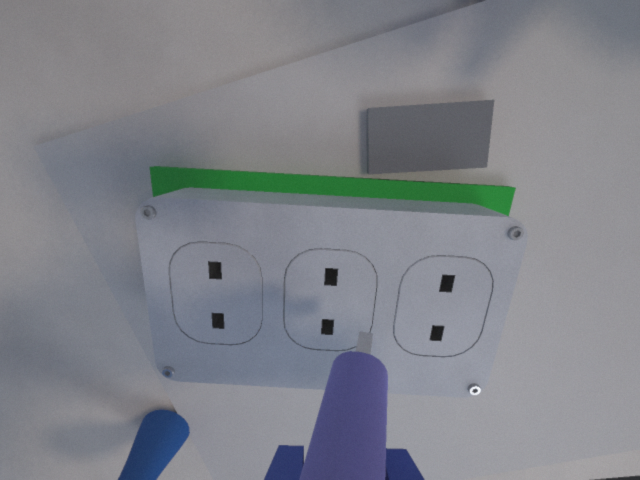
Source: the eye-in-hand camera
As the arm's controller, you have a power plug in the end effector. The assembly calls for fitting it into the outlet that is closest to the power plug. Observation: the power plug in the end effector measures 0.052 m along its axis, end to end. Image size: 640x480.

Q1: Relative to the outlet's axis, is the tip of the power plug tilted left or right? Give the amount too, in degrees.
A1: right, 13°
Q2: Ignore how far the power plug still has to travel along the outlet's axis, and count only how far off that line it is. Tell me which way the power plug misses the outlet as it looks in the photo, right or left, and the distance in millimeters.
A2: Right, 9 millimeters
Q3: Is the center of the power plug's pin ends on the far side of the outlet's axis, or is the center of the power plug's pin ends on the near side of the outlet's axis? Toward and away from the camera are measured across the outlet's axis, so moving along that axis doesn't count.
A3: far side
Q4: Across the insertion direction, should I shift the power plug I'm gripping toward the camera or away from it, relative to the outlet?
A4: I should shift it toward the camera.
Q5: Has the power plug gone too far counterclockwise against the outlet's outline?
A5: Yes
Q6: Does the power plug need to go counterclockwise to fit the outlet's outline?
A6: No
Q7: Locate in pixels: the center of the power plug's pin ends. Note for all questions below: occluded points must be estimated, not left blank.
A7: (363, 369)
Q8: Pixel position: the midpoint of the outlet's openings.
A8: (329, 302)
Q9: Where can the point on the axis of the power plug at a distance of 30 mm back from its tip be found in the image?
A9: (349, 466)
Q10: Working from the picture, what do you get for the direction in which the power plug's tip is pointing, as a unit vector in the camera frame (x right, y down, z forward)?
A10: [0.24, -0.30, 0.93]
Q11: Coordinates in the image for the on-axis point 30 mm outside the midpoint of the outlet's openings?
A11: (330, 354)
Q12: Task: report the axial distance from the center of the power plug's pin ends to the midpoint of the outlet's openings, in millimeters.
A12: 26 mm
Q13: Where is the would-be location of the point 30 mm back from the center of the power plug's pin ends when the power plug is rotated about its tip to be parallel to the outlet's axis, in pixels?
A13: (380, 469)
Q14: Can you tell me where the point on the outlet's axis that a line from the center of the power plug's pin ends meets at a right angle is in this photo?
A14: (330, 345)
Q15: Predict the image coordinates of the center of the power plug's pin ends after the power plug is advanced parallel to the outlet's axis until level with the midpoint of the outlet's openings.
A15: (355, 322)
